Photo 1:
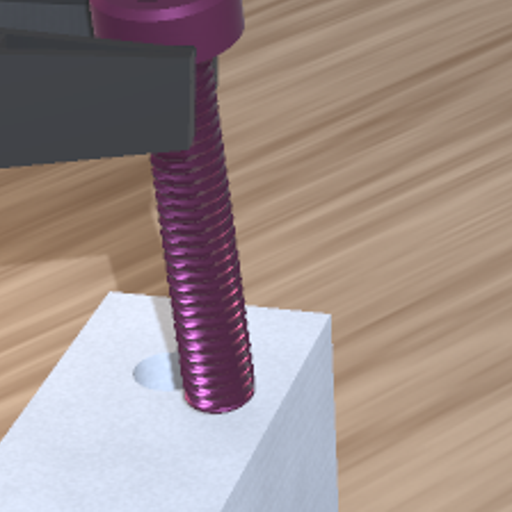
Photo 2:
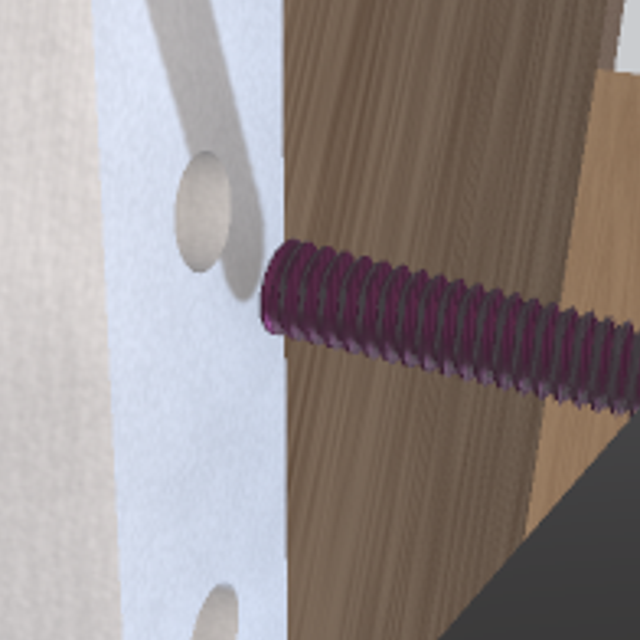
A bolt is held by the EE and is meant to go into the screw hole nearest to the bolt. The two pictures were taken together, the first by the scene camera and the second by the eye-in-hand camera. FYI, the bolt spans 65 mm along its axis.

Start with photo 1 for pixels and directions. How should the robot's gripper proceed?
Tilt the bolt's tail end 3.9° to the right and 6.5° further from the camera, pivoting on its tip. Move the bolt 7 mm to the left and 12 mm further from the camera. Then push it straight in.
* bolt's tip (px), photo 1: (220, 393)
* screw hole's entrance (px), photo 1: (171, 371)
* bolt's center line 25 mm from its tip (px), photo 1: (199, 241)
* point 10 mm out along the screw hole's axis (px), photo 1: (167, 308)
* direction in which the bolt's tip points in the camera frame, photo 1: [0.09, 0.89, 0.45]
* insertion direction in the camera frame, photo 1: [0.03, 0.94, 0.34]
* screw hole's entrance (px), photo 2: (204, 212)
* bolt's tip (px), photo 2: (280, 285)
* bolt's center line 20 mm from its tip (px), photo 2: (478, 333)
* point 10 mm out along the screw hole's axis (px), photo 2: (316, 224)
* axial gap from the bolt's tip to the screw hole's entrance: 3 mm
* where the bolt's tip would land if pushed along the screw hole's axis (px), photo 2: (253, 282)
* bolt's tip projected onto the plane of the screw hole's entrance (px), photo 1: (221, 410)
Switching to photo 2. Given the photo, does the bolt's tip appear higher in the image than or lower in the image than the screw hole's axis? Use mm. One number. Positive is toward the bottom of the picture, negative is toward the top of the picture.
6
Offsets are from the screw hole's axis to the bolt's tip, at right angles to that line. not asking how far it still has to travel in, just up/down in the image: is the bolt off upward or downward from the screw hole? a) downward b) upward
a
